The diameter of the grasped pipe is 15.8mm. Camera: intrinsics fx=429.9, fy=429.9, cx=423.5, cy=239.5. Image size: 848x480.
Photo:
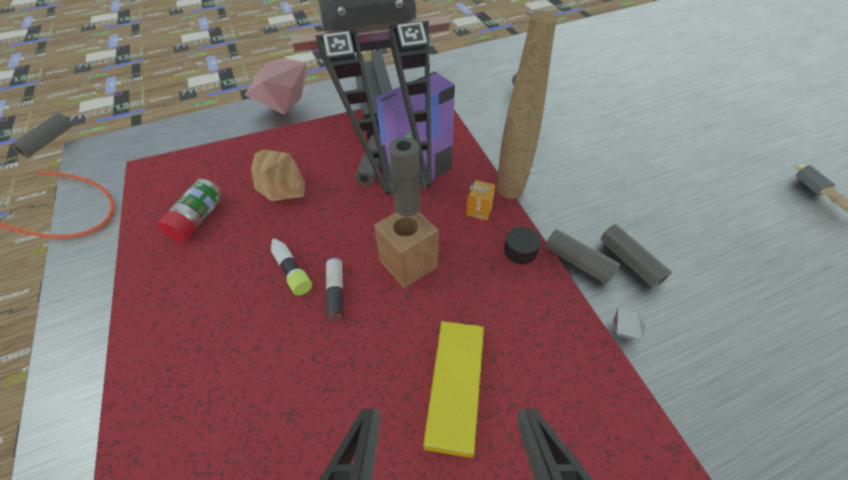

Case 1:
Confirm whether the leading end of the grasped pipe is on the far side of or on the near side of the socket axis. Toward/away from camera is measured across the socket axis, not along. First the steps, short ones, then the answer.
Lower end at [407, 206], socket at [405, 226]
Gap along the axis ≈ 12.7 mm
Pushed straight in, it lands at [408, 220]
Its miss has a component of 6.1 px to the far side
Scale that way ≈ 1.19 px/mm
Offset = 6.1 / 1.19 = 5.1 mm
Final answer: Far side

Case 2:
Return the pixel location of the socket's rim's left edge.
[392, 227]

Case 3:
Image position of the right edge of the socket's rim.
[418, 225]

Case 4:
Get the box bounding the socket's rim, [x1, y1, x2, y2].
[392, 217, 418, 236]

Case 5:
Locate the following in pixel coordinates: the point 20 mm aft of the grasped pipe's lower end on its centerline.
[406, 183]

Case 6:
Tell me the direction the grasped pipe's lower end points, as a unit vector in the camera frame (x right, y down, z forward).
[0.01, 0.62, 0.78]

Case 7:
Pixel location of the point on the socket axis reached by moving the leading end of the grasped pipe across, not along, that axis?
[404, 213]

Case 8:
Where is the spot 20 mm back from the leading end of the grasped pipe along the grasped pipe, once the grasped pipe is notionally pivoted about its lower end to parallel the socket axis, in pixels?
[406, 183]
